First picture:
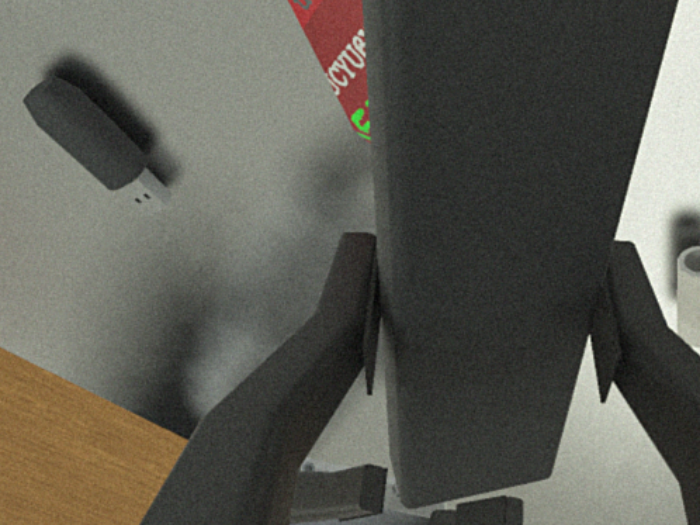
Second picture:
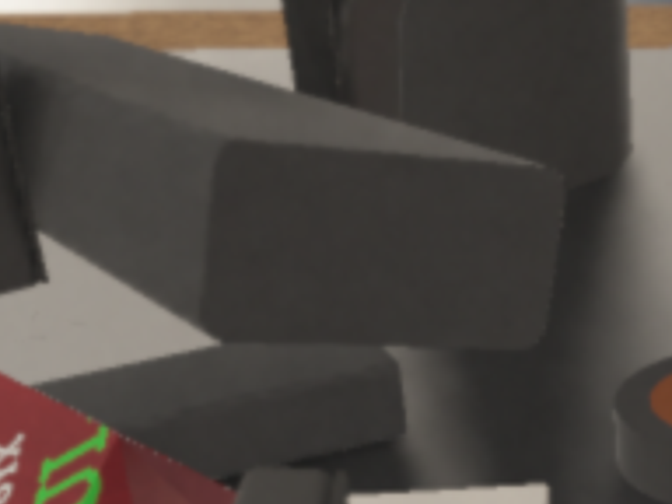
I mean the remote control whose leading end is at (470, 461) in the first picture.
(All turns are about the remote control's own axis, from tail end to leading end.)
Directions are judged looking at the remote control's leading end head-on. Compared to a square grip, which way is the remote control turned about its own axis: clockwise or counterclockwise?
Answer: clockwise
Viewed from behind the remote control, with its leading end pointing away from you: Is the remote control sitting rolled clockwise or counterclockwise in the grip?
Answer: counterclockwise
